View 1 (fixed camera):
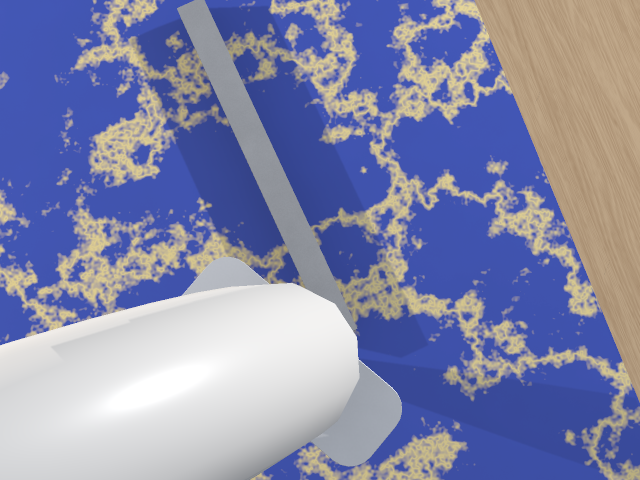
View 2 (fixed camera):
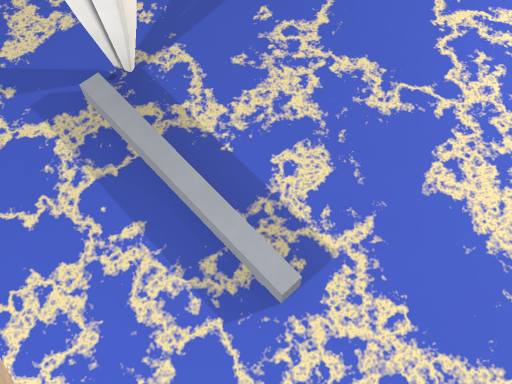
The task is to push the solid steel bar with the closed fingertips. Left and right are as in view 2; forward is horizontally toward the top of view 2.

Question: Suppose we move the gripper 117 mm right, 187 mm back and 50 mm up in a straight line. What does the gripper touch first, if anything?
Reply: Nothing
